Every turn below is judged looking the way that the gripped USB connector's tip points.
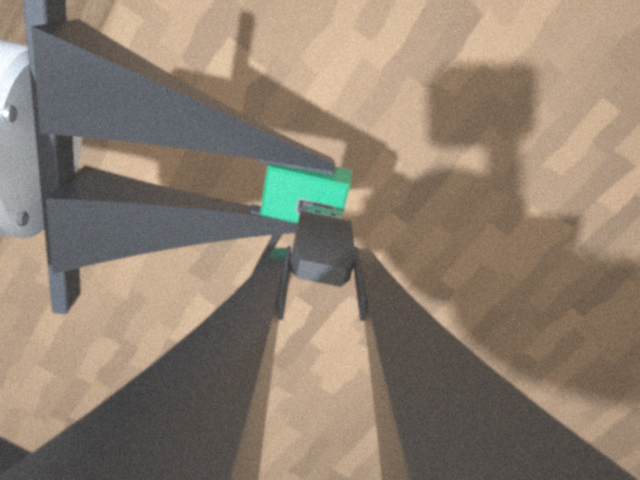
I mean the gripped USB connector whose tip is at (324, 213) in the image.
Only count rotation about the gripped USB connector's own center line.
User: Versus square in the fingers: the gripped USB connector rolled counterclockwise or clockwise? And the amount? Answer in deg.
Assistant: clockwise, 11°
